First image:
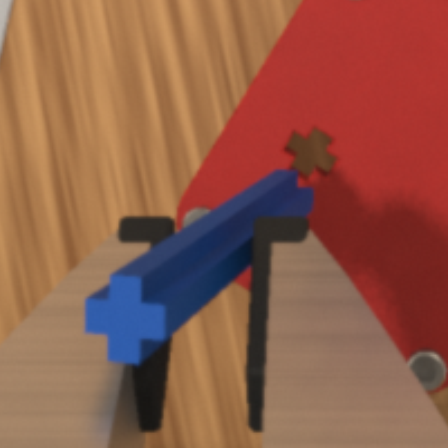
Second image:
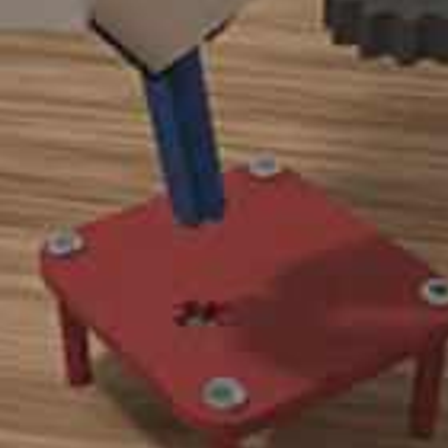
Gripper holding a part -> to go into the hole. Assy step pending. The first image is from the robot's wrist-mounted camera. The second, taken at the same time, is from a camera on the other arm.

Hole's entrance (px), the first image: (310, 155)
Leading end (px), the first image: (286, 197)
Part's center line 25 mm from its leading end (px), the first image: (237, 234)
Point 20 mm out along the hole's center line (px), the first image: (298, 188)
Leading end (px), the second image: (200, 212)
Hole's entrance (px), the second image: (200, 313)
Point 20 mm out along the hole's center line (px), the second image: (197, 210)
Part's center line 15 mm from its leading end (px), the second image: (183, 129)
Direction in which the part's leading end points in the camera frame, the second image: [0.15, 0.66, 0.73]
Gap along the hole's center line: 21.0 mm
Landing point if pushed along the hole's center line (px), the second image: (202, 321)
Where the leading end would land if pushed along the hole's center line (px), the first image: (300, 162)
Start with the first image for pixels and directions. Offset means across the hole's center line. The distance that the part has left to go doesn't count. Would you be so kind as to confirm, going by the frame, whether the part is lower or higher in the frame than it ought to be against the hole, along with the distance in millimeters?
Lower, 1.2 mm
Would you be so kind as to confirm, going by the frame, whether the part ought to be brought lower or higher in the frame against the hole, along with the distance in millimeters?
Higher, 1.2 mm
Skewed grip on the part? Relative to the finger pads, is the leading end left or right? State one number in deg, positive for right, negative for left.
+13
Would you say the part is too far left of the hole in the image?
Yes
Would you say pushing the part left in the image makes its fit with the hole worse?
Yes
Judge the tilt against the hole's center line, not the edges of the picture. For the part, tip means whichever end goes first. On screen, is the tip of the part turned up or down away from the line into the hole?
down
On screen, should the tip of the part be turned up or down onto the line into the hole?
up
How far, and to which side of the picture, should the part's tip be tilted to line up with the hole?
8° to the left
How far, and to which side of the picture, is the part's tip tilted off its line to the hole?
8° to the right
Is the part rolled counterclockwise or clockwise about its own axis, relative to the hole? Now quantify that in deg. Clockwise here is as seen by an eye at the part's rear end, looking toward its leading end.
31 degrees counterclockwise
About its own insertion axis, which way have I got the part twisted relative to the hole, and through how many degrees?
Counterclockwise, through 31 degrees.
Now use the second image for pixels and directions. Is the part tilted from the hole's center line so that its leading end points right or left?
Right
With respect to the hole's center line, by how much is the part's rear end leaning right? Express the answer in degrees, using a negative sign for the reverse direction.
-8
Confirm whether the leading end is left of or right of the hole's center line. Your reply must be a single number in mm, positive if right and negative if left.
+0.3
